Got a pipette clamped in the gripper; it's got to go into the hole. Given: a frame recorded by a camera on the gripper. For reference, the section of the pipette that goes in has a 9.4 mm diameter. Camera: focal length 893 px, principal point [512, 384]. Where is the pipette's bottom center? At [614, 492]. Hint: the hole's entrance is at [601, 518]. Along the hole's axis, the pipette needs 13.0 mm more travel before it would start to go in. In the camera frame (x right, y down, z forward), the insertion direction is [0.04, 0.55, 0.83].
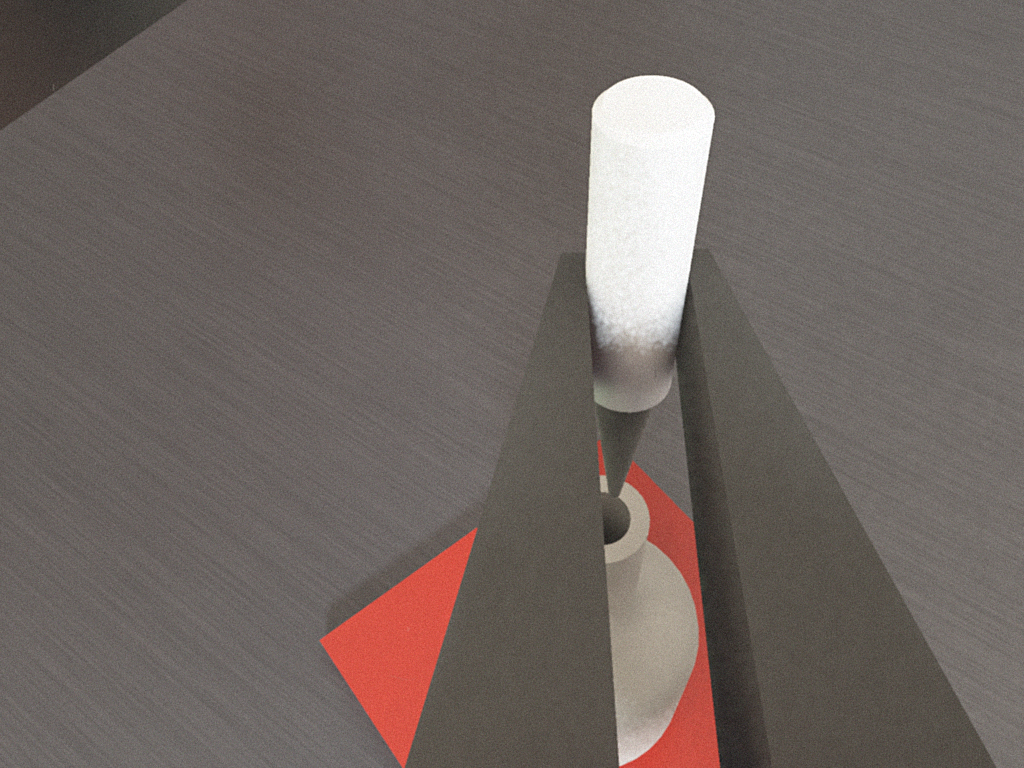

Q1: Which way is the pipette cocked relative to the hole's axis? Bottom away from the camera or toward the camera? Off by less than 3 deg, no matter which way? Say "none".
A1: Toward
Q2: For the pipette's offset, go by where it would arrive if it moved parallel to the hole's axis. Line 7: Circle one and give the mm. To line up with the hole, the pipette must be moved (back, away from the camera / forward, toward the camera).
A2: Back, away from the camera, 1 mm
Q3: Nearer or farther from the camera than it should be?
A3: nearer
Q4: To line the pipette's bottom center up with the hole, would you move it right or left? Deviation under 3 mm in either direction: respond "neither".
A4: neither
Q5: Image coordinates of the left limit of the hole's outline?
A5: [572, 514]
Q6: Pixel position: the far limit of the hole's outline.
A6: [604, 492]
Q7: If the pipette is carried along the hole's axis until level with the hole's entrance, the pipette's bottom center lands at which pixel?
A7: [610, 526]
